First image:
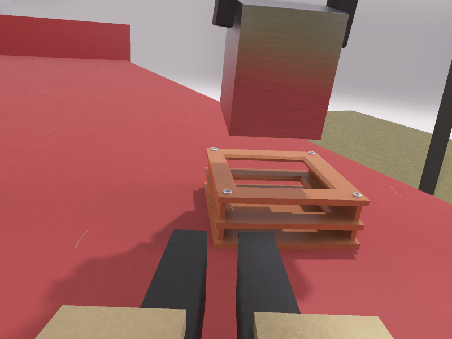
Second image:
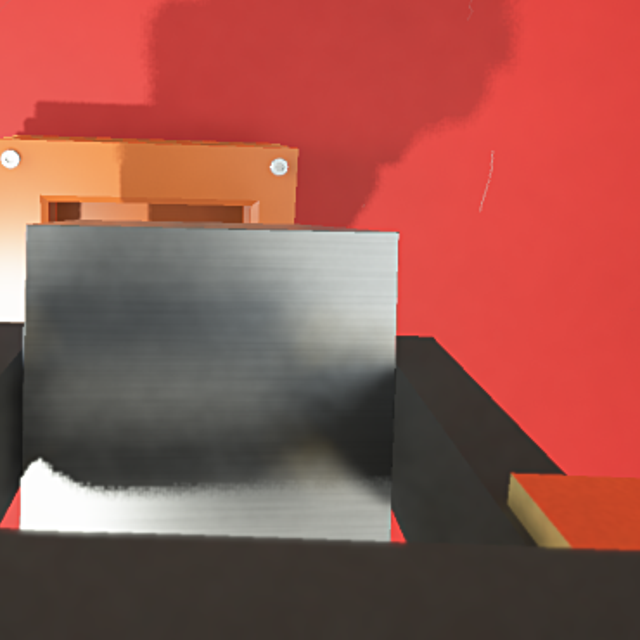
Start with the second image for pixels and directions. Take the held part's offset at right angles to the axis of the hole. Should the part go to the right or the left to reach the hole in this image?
The left
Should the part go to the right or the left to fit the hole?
It should go to the left.
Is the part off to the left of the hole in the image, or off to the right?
It's off to the right.
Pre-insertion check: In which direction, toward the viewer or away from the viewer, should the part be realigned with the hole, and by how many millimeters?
Away from the viewer, 2 mm
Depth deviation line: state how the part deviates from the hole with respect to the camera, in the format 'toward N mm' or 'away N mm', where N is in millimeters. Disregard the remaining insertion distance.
toward 2 mm
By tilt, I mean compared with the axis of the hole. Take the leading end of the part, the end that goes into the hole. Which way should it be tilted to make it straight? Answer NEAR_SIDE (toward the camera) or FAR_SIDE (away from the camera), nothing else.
NEAR_SIDE
